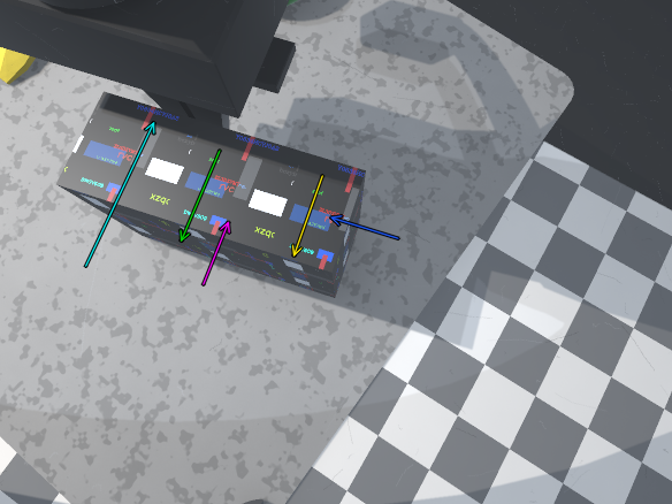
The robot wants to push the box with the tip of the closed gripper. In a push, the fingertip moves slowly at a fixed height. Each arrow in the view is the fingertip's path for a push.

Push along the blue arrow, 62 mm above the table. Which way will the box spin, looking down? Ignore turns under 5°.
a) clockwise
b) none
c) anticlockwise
b
